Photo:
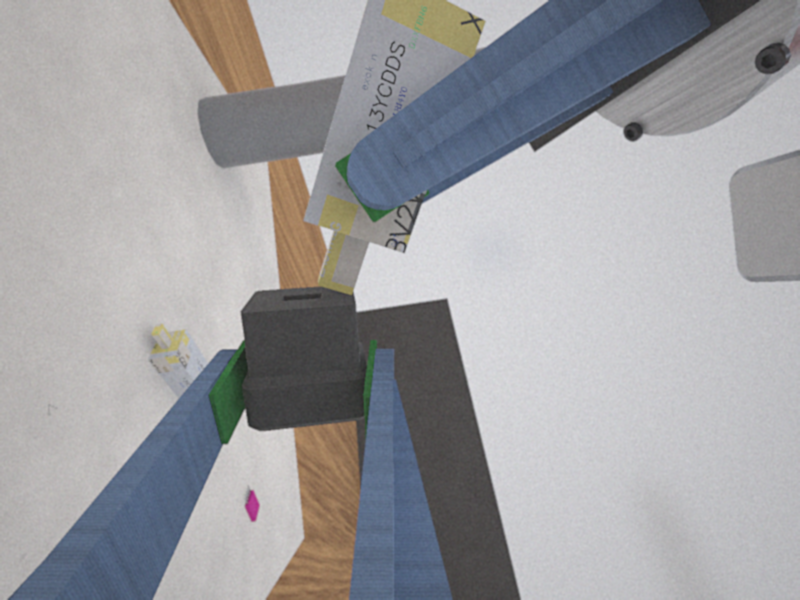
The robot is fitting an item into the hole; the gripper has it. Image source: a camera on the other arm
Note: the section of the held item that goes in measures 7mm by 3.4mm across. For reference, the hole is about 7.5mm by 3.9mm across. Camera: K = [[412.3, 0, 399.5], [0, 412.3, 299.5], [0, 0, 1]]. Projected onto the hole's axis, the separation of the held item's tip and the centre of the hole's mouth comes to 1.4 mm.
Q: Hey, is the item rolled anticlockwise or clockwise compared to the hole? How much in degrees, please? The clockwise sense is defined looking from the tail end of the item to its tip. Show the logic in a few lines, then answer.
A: Across its tip, its midline runs from (317, 283) to (351, 292)
Matched to the hole, that would run from (317, 283) to (351, 293)
So it's rolled about 2° anticlockwise
=> Anticlockwise, 2°

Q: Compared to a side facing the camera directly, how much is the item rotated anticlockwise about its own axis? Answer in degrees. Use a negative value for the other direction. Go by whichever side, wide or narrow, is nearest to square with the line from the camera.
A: 7

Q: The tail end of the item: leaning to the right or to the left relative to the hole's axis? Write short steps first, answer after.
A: Tip at (334, 288)
50 mm back along its center line: (418, 24)
If it were straight, that would be at (312, 0)
The difference has a component of 103.7 px to the right
At about 5.77 px/mm, that's 103.7 / 5.77 = 18.0 mm
Its tail end leans asin(18.0 / 50) = 21° that way, so its tip points to the left
=> Right

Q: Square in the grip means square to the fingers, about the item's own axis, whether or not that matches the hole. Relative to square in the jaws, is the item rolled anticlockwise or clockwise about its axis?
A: Anticlockwise

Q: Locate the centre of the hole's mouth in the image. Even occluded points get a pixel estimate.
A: (302, 297)

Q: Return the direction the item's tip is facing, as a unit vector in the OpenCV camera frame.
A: [-0.33, 0.92, 0.21]

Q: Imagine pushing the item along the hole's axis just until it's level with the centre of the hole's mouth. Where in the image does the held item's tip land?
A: (335, 294)
